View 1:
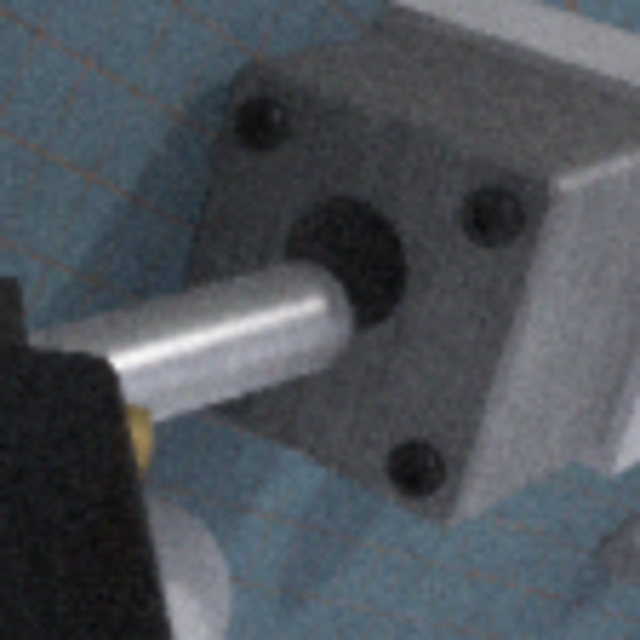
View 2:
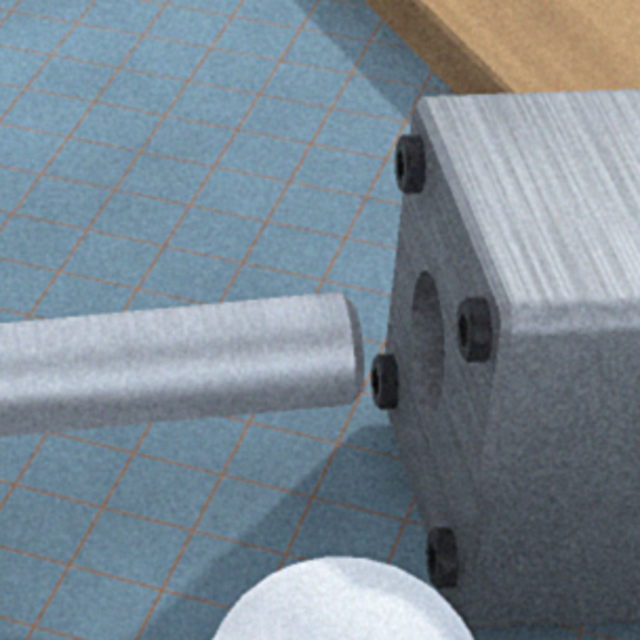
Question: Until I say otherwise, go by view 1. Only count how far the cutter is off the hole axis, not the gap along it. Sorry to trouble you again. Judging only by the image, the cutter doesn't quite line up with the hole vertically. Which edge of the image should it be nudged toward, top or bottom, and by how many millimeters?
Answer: Top, 3.5 mm

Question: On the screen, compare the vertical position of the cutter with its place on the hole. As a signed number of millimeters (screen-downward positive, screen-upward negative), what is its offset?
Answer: +3.5 mm

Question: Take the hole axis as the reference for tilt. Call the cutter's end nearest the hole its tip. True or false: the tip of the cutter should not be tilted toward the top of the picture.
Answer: False

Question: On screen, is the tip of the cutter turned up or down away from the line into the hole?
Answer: down

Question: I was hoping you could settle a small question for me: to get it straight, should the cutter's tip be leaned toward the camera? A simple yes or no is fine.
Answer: No
